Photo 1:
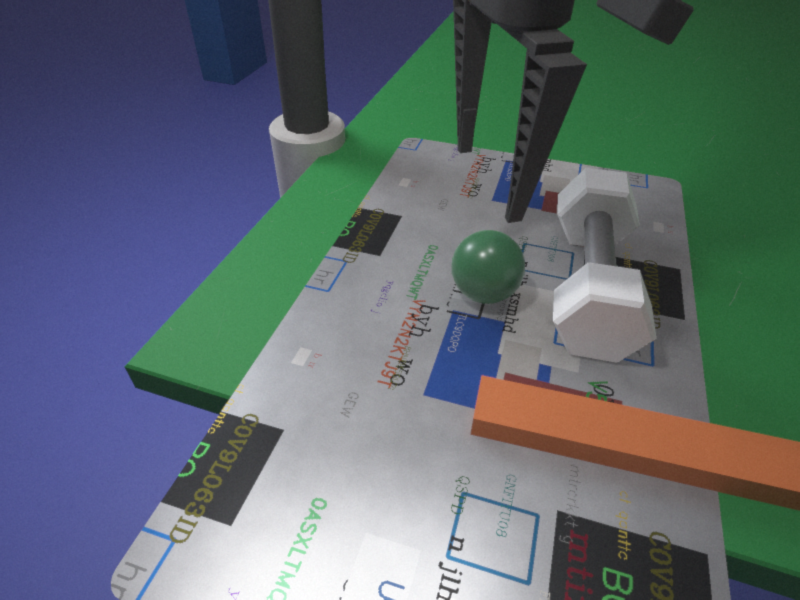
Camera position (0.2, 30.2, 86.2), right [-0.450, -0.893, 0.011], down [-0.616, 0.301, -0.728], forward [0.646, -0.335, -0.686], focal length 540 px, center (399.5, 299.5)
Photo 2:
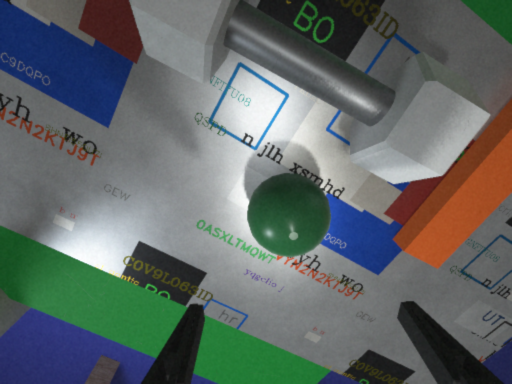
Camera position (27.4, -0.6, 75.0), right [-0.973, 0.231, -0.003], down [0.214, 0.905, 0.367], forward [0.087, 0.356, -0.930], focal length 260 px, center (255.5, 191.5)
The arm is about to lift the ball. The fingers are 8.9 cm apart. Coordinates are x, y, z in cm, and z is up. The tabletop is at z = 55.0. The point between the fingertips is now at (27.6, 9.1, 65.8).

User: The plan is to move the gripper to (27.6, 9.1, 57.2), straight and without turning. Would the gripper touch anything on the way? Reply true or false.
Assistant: false

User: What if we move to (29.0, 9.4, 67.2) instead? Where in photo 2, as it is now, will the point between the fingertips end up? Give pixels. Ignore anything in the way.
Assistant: (275, 346)

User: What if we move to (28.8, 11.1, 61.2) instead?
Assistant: (277, 280)
